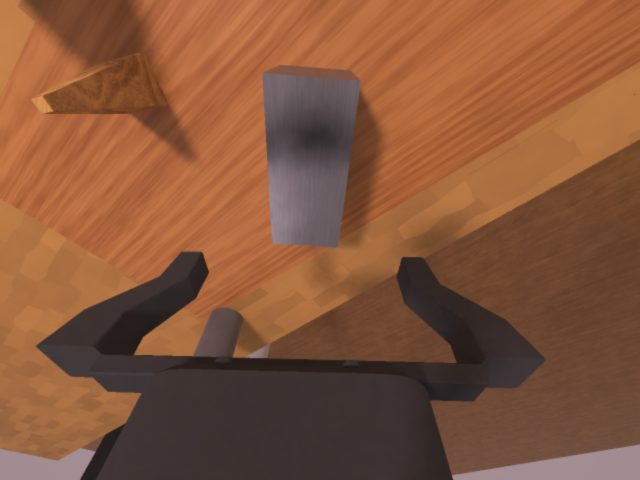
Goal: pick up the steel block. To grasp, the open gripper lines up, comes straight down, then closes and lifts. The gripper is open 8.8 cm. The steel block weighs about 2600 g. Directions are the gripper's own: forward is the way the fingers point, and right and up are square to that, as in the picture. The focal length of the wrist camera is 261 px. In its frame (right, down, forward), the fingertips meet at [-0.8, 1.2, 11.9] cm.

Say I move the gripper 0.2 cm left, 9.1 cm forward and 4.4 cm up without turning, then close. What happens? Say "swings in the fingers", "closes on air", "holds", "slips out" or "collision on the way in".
swings in the fingers

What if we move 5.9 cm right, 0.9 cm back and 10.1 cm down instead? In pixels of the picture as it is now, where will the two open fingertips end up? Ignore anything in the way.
[327, 388] and [460, 392]

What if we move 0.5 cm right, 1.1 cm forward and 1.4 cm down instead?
[230, 269] and [399, 273]

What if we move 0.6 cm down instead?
[209, 272] and [396, 277]

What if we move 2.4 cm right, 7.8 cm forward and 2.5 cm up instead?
[278, 152] and [416, 155]

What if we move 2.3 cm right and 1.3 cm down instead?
[260, 284] and [441, 289]

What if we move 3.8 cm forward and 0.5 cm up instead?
[229, 210] and [385, 214]

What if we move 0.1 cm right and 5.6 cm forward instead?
[241, 202] and [380, 206]

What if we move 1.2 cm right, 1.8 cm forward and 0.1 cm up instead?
[242, 238] and [414, 243]
